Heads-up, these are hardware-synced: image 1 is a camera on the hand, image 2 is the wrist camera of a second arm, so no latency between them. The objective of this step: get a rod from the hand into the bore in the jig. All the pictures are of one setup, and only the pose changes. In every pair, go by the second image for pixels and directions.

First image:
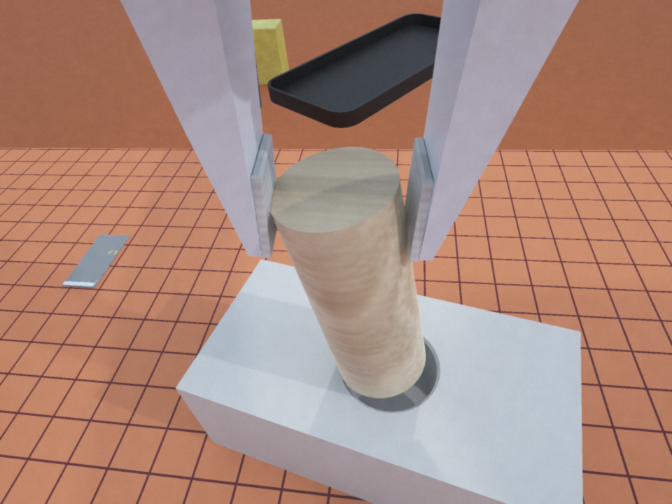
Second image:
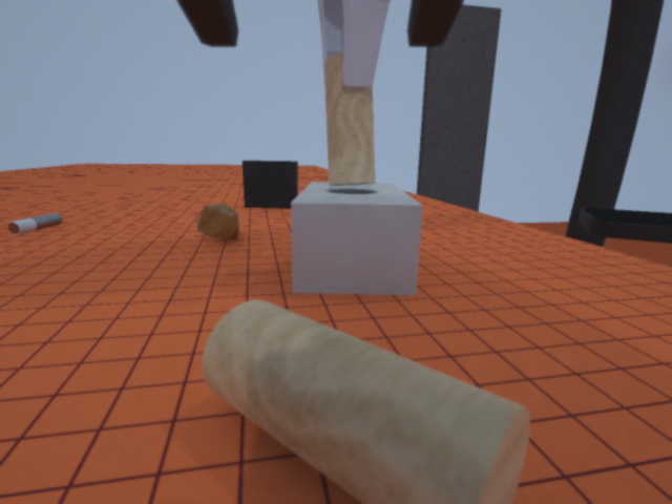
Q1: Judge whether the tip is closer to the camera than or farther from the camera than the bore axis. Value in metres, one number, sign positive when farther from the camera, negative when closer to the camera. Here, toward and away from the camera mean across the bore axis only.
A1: 0.0029
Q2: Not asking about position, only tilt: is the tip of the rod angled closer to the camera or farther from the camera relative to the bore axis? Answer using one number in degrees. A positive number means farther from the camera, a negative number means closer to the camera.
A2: -7
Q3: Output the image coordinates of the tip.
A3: (352, 184)
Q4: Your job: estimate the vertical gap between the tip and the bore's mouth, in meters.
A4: 0.0039 m

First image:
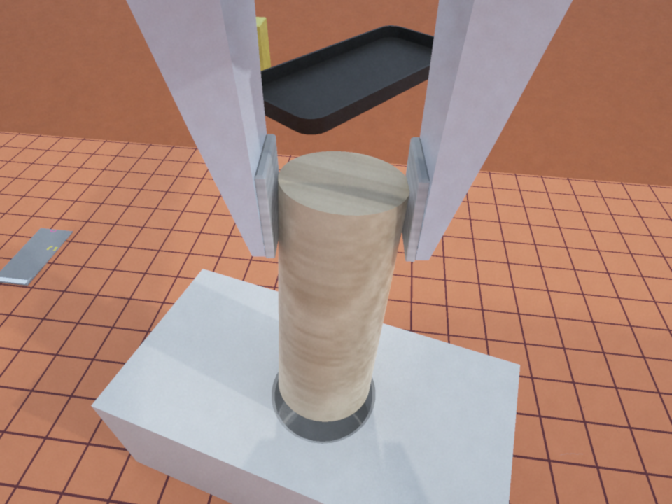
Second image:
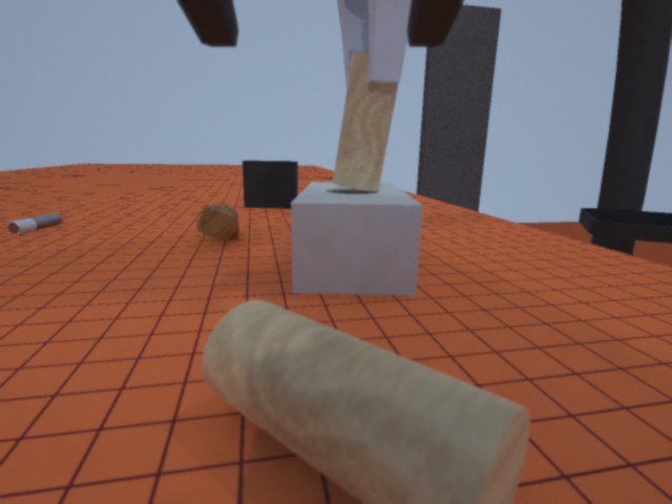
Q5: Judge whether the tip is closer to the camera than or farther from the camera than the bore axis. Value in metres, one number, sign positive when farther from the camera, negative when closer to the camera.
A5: 0.0006
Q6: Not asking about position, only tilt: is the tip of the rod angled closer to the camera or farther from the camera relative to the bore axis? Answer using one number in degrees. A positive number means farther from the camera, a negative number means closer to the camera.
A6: 1
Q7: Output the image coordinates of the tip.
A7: (355, 186)
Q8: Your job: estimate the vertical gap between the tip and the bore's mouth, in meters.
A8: 0.0030 m
